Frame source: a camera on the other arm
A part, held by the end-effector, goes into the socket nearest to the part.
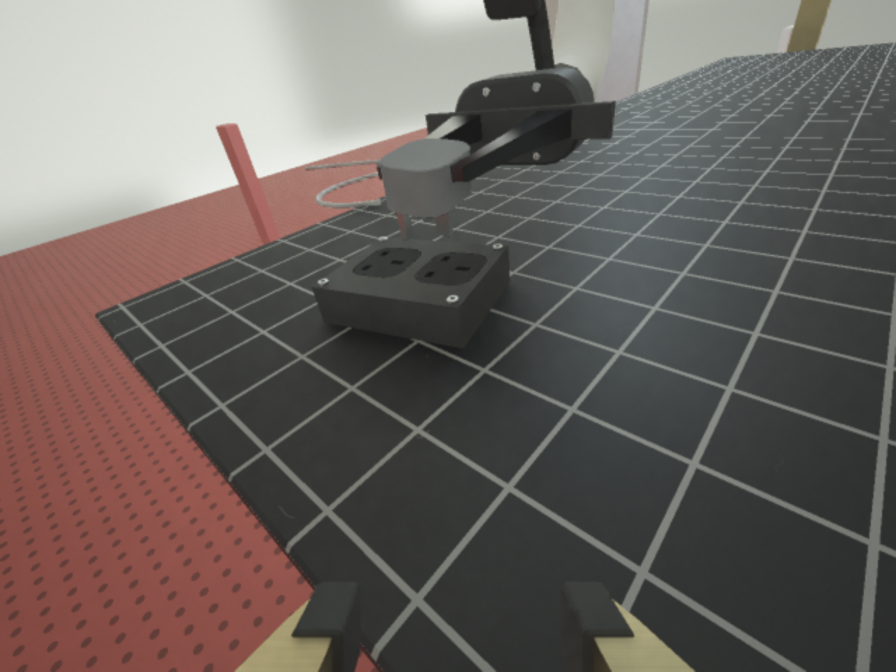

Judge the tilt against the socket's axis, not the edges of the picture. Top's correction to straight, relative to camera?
7.0° away from the camera.

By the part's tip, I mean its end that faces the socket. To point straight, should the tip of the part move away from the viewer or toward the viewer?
toward

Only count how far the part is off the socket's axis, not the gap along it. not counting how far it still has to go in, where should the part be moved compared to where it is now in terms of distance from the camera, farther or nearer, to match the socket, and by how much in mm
farther, 14.3 mm

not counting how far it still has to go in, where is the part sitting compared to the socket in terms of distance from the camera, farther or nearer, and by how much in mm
nearer, 14.3 mm

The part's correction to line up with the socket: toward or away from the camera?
Away

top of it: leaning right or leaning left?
right

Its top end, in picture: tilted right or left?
right

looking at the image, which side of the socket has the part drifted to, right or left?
left
